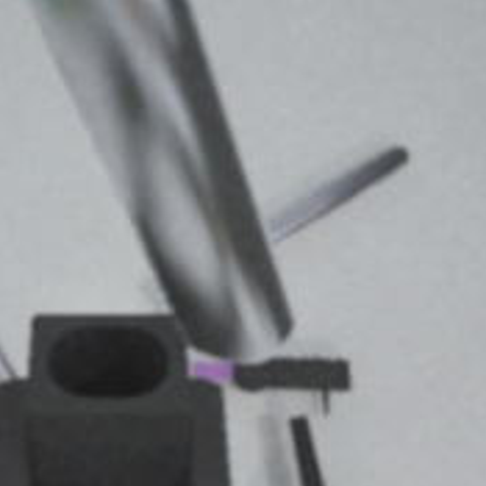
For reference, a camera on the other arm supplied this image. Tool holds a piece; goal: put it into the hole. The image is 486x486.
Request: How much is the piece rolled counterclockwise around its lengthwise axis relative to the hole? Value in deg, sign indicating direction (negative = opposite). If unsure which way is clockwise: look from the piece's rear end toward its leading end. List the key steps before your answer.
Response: Across its leading end, its midline runs from (213, 340) to (279, 345)
Matched to the hole, that would run from (212, 350) to (279, 335)
So it's rolled about 20° clockwise
Final answer: -20
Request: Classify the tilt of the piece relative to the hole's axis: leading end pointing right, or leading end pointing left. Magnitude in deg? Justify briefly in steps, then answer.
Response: Leading end at (245, 342)
30 mm back along its center line: (167, 146)
If it were straight, that would be at (279, 131)
The difference has a component of 110.1 px left
At about 10.96 px/mm, that's 110.1 / 10.96 = 10.0 mm
Its rear end leans asin(10.0 / 30) = 19° that way, so its leading end points right
Final answer: right, 19°
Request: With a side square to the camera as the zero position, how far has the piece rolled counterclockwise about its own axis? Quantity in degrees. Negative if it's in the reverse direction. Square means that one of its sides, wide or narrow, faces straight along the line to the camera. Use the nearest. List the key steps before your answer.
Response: Across its leading end, its midline runs from (213, 340) to (279, 345)
Square to the camera, that would run from (213, 355) to (278, 330)
So it's rolled about 31° clockwise
Final answer: -31
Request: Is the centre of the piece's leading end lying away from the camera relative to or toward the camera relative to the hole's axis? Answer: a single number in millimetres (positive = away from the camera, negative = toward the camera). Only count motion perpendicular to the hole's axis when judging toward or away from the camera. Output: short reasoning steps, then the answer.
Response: Leading end at (245, 342), hole at (108, 361)
Gap along the axis ≈ 2.7 mm
Pushed straight in, it lands at (243, 357)
Its miss has a component of 14.9 px away from the camera
Scale that way ≈ 6.79 px/mm
Offset = 14.9 / 6.79 = 2.2 mm
Final answer: 2.2
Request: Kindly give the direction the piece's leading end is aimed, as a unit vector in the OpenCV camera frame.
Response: [0.34, 0.66, 0.67]
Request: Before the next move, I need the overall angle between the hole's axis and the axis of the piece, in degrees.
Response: 20°
